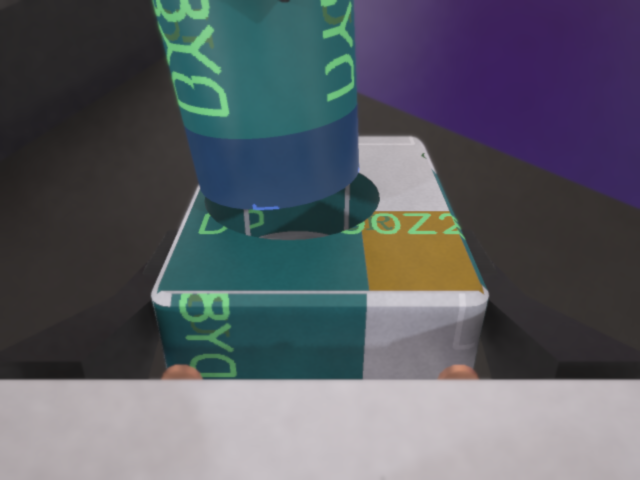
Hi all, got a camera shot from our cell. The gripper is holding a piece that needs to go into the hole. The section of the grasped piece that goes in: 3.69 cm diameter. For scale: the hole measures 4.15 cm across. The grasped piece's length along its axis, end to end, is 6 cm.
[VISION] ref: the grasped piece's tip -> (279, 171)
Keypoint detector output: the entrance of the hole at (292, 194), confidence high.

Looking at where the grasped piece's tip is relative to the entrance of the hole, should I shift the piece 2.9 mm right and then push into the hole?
Not yet. Swing the piece's back end 5.1° right, pivoting on its tip. Then make that move, and guide it straight in.
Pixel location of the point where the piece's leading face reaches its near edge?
(279, 208)
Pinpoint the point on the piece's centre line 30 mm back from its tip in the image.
(260, 35)
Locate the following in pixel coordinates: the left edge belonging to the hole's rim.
(205, 196)
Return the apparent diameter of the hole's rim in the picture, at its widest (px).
175 px
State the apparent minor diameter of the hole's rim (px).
80 px
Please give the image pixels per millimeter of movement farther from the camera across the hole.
1.9
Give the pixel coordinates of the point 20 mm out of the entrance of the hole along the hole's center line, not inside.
(290, 112)
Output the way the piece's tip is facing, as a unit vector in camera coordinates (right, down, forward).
[0.09, 0.85, 0.51]
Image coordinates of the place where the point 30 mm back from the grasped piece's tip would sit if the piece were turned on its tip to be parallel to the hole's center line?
(273, 35)
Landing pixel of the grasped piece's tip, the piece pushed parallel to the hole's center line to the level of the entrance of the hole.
(280, 195)
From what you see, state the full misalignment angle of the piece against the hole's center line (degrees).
5.2°
